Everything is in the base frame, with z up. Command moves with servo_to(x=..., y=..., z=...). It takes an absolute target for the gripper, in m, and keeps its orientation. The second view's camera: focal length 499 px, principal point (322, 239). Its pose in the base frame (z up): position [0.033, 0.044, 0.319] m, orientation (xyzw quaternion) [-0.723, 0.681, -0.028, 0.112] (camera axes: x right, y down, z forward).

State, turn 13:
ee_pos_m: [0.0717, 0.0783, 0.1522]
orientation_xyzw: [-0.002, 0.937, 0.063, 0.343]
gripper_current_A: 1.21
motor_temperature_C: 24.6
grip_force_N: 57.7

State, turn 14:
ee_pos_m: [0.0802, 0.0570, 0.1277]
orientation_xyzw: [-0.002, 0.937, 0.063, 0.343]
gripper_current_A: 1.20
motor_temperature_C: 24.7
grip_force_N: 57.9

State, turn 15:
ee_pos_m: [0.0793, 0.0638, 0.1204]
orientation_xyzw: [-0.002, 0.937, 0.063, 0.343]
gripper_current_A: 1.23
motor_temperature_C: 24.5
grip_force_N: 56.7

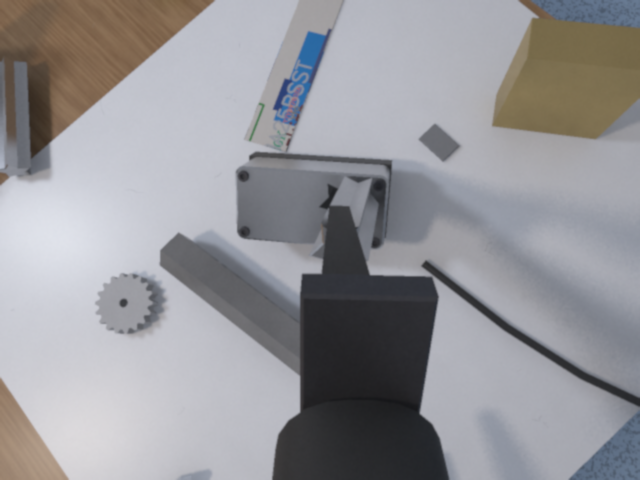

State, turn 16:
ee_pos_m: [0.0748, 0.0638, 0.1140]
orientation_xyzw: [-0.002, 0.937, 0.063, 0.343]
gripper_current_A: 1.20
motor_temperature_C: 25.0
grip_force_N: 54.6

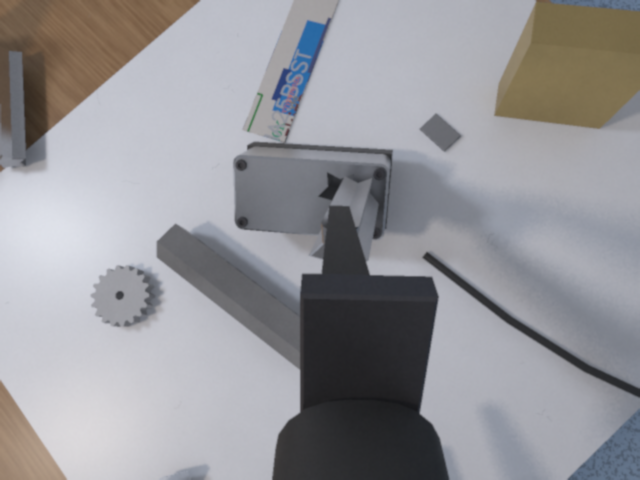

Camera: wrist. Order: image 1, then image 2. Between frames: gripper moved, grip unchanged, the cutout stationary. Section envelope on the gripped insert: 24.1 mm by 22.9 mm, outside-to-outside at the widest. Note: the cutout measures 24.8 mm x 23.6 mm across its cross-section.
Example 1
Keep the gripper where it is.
servo_to(x=0.0748, y=0.0638, z=0.1140)

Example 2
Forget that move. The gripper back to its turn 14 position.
servo_to(x=0.0802, y=0.0570, z=0.1277)

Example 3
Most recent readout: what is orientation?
[-0.002, 0.937, 0.063, 0.343]

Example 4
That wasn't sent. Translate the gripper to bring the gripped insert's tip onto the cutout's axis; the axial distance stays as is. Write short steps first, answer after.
Now at [0.0748, 0.0638, 0.1140]
Move by [0.0007, 0.0105, 0.0002]
x: 0.0748 + 0.0007 = 0.0755
y: 0.0638 + 0.0105 = 0.0743
z: 0.1140 + 0.0002 = 0.1142
Answer: servo_to(x=0.0755, y=0.0743, z=0.1142)
